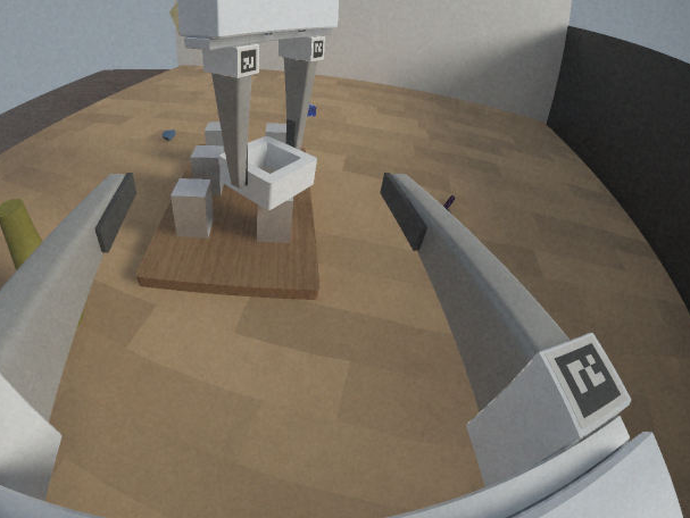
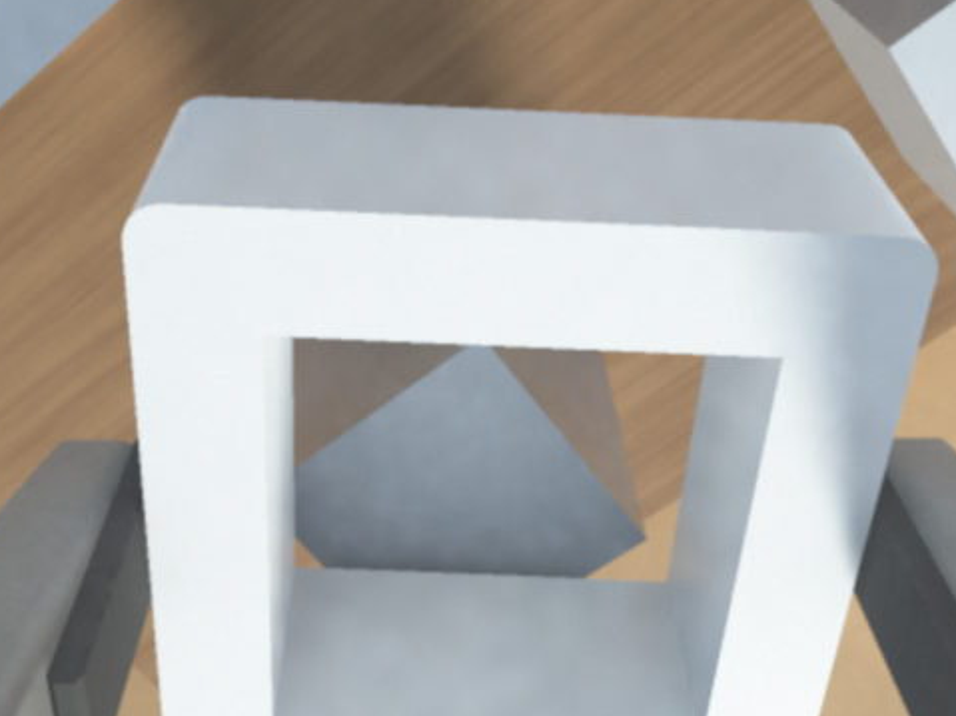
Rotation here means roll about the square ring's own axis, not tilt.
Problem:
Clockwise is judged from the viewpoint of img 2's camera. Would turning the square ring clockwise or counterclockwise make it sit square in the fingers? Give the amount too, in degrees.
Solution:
Counterclockwise, 2.8°
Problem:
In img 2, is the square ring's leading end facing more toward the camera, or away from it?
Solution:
Away
